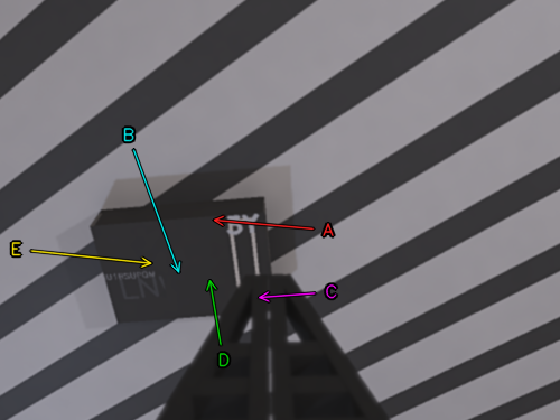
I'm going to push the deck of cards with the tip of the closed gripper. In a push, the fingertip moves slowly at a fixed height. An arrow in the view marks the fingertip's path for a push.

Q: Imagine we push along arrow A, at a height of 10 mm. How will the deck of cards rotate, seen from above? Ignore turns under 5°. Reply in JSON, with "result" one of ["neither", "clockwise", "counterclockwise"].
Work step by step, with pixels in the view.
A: The push goes from (313, 228) to (214, 220).
In the view, it goes mostly left.
The center of mass is at (189, 261).
The push's line passes above the center of mass.
Pushing left, above the center of mass, turns it counterclockwise.
Answer: {"result": "counterclockwise"}
